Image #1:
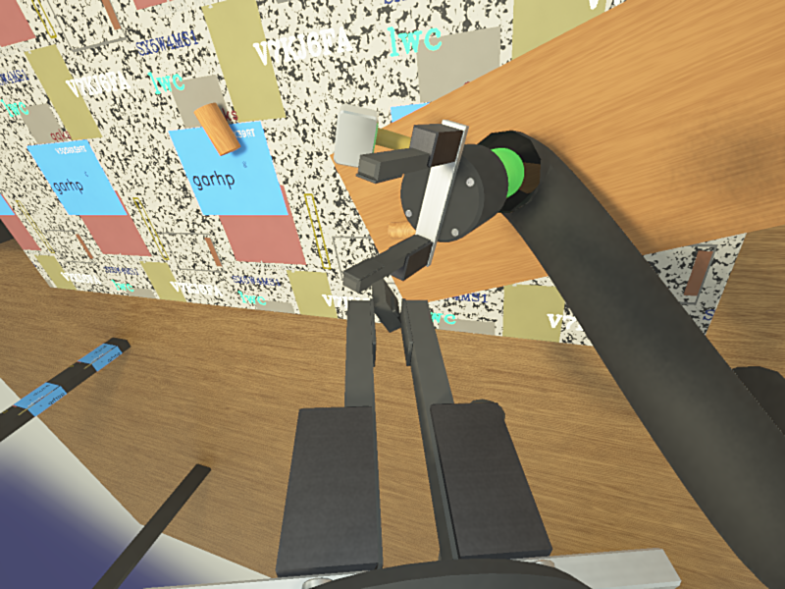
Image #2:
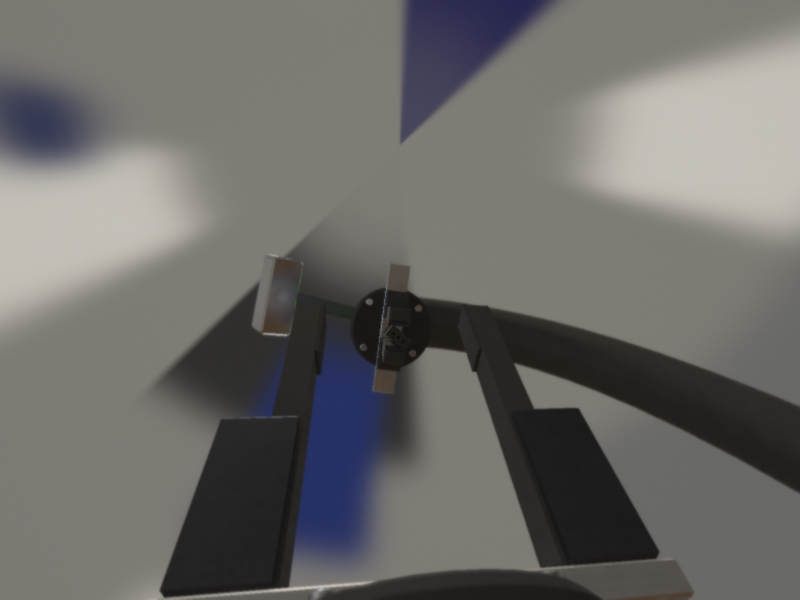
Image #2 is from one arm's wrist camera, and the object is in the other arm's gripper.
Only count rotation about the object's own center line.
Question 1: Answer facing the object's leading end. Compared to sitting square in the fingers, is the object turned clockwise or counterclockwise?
Clockwise
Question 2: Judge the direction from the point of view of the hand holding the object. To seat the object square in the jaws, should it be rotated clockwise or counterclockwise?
Clockwise
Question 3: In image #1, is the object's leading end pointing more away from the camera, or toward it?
Away
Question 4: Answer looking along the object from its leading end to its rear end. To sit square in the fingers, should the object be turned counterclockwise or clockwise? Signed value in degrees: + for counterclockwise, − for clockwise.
+32
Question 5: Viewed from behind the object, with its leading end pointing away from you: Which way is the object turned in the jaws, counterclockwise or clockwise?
Counterclockwise
